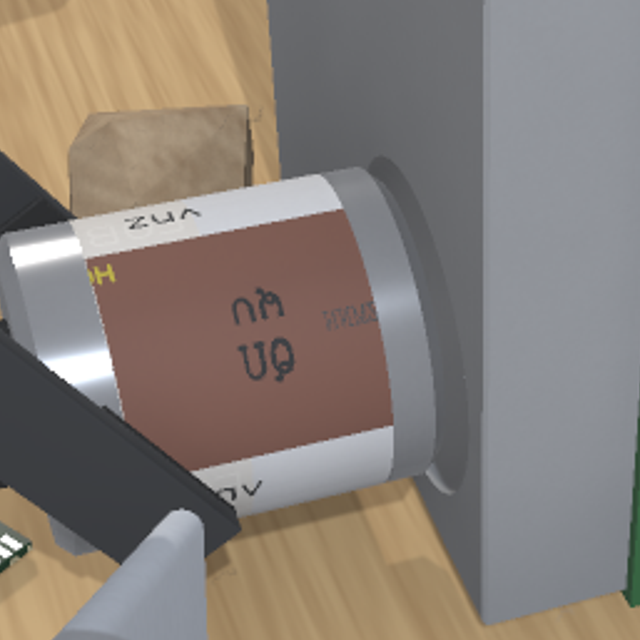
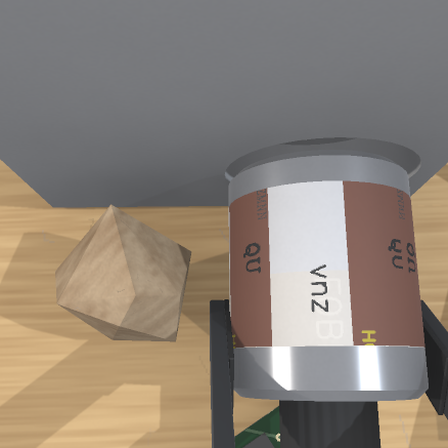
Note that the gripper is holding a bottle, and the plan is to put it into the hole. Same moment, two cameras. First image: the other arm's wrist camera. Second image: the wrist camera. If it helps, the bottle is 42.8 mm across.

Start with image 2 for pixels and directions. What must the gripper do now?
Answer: It's lined up and straight, so slide it straight in.
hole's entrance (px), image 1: (412, 326)
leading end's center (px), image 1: (399, 318)
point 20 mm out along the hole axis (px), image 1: (269, 356)
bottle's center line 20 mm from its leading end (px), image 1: (257, 349)
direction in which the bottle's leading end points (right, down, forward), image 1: [0.94, -0.21, 0.27]
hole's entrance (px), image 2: (320, 173)
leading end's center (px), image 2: (315, 177)
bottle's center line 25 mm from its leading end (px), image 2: (321, 279)
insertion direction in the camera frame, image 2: [0.00, -0.97, 0.26]
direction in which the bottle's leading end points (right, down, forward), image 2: [0.00, -0.97, 0.26]
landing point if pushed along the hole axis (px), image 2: (315, 172)
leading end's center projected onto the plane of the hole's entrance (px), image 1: (409, 316)
